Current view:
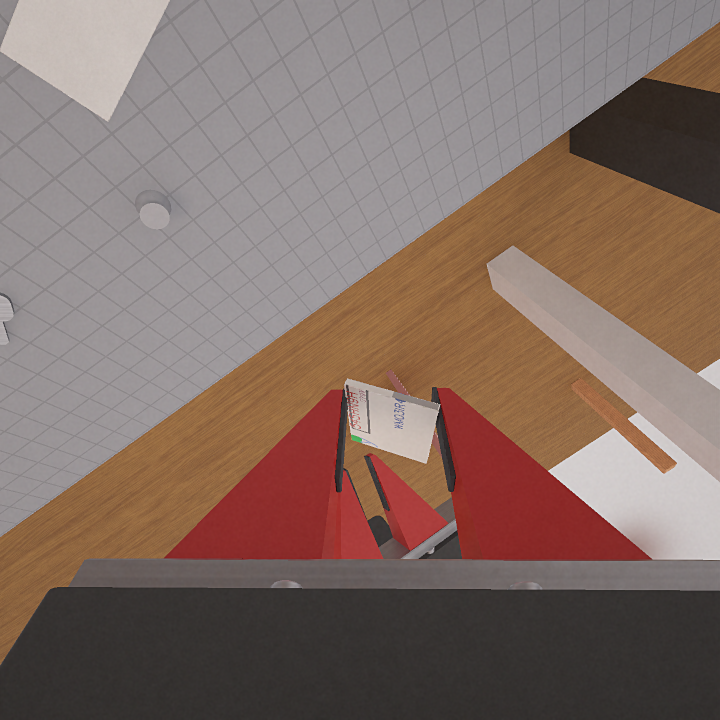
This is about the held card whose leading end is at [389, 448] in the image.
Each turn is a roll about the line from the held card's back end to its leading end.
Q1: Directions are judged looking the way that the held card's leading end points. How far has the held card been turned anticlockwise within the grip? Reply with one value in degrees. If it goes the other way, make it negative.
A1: -19.5
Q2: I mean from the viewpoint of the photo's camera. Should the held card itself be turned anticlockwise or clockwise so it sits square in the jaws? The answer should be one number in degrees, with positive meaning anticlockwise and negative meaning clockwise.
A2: 19.5
